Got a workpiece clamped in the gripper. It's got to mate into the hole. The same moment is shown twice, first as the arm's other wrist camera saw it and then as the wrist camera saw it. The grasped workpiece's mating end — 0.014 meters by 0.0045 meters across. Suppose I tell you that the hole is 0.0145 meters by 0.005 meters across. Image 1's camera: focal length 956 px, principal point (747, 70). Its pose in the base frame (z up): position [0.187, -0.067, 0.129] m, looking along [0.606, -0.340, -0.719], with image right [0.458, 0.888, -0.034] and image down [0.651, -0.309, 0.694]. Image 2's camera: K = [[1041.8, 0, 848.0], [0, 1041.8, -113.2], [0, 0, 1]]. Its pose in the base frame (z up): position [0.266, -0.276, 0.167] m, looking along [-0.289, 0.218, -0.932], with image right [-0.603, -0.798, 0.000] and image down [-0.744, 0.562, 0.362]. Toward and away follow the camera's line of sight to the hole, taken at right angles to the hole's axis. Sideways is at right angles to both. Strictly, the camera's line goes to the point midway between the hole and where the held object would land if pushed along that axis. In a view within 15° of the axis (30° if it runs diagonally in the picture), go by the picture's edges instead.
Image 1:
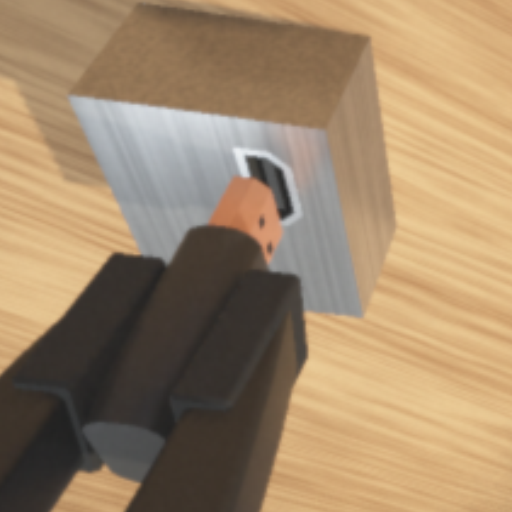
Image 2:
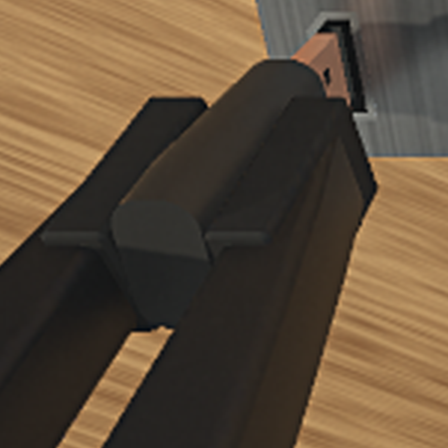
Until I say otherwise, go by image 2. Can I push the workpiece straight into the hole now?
Yes. It's lined up and straight, so slide it straight in.
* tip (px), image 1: (261, 208)
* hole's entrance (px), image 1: (271, 189)
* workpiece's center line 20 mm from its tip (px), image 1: (196, 337)
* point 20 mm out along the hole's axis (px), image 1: (209, 313)
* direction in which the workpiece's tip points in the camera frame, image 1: [0.03, -0.69, 0.72]
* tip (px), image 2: (329, 80)
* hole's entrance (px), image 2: (340, 66)
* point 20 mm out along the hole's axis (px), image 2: (262, 156)
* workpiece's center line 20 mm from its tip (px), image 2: (247, 174)
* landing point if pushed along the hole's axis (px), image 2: (341, 66)
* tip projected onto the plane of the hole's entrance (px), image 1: (270, 189)
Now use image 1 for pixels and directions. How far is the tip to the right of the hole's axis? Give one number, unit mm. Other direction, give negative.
-0.1
